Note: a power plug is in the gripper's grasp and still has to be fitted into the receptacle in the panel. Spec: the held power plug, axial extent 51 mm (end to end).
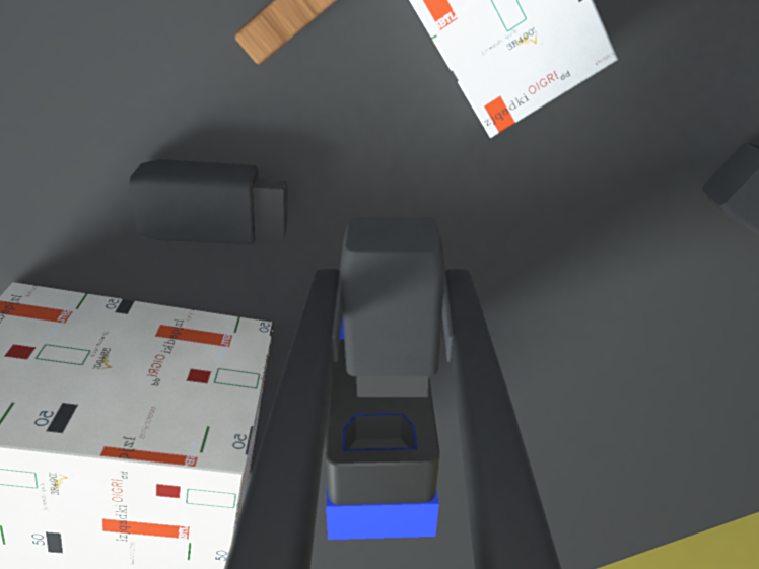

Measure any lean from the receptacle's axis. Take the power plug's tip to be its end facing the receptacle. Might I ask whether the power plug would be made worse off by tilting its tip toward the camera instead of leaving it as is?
No
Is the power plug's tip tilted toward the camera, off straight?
No.
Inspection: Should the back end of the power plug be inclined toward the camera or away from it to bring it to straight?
The back end should be inclined 3° away from the camera.
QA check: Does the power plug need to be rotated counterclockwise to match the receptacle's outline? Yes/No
Yes
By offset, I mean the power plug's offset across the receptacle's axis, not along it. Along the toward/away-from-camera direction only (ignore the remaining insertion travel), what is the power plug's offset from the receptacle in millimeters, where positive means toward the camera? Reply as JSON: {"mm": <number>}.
{"mm": -4}
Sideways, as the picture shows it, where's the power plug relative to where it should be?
Too far right
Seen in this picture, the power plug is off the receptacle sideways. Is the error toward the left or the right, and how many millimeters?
Toward the right, 4 mm
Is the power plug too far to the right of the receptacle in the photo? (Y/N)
Y
